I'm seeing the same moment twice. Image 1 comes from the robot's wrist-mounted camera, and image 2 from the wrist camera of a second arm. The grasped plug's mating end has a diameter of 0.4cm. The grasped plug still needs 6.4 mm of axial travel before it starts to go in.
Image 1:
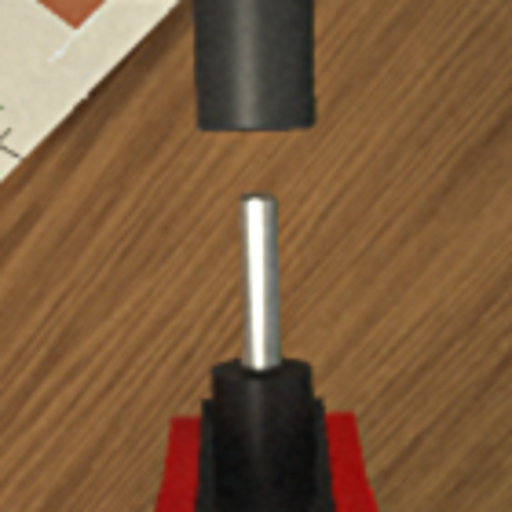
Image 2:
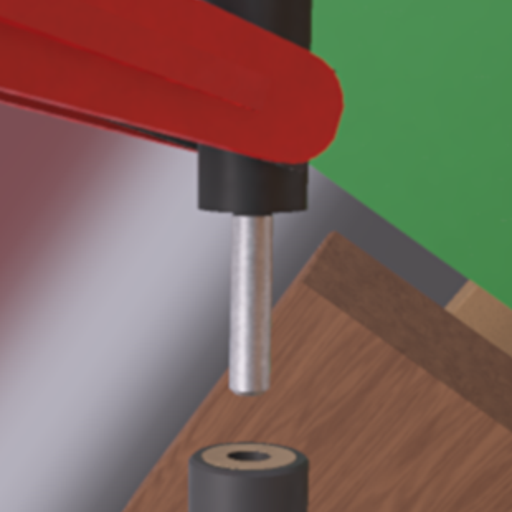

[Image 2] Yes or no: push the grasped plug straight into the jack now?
Yes. It's lined up and straight, so guide it straight in.
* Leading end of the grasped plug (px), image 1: (257, 193)
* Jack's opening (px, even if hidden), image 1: (256, 129)
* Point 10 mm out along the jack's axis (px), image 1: (258, 228)
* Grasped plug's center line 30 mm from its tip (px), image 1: (264, 481)
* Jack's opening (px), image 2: (248, 456)
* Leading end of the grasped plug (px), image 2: (249, 393)
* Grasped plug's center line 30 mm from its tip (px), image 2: (254, 79)
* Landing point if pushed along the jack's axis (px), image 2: (248, 456)
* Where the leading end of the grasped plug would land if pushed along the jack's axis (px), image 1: (256, 129)
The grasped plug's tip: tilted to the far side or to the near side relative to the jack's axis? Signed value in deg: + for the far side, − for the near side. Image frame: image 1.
0
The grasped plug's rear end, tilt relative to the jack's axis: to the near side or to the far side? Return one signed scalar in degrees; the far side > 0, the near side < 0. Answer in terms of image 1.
0
